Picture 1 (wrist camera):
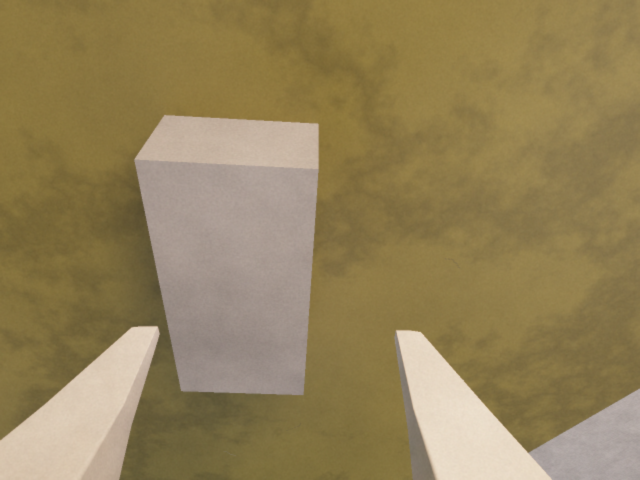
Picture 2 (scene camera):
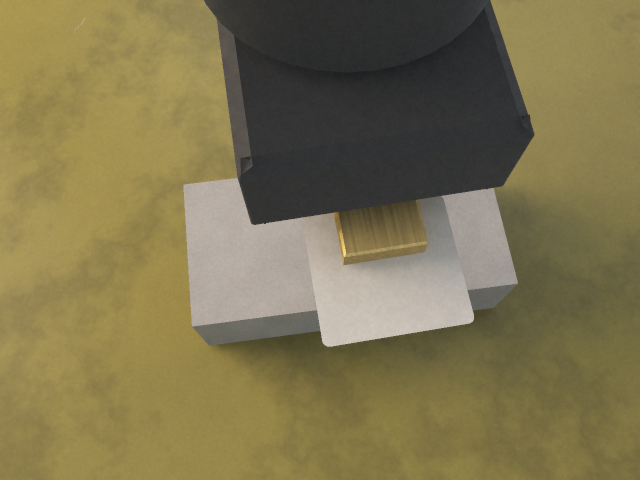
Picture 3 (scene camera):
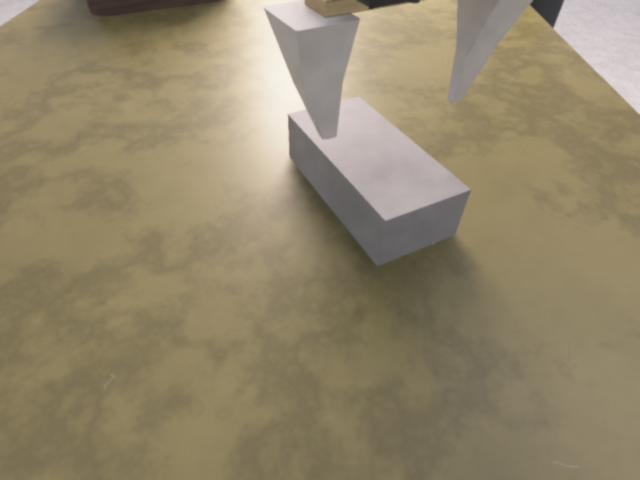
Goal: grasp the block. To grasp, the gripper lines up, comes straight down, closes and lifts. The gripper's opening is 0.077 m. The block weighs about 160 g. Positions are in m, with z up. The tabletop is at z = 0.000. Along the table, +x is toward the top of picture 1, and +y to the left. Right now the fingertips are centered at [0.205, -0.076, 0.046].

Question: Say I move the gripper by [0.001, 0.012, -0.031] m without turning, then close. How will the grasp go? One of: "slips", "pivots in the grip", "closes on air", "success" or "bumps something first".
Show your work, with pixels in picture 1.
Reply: Open fingertips: [147, 266] and [351, 270]
Their height above the table: 0.015 m
Way in: clear.
The fingers overlap it by 0.017 m from their tips.
Width at the pads: 0.050 m
Once gripped, the pads press on it head-on.
Weight: about 160 g
Center of mass: [242, 271], 0.001 m horizontally from the middle of where it's gripped
The pads can hold that.
Answer: success

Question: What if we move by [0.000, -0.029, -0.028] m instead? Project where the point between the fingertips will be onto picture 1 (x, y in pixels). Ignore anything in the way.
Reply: [359, 274]

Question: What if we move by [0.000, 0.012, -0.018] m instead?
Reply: [246, 293]

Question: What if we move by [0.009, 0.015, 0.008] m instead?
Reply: [223, 332]

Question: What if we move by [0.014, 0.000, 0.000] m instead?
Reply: [275, 301]
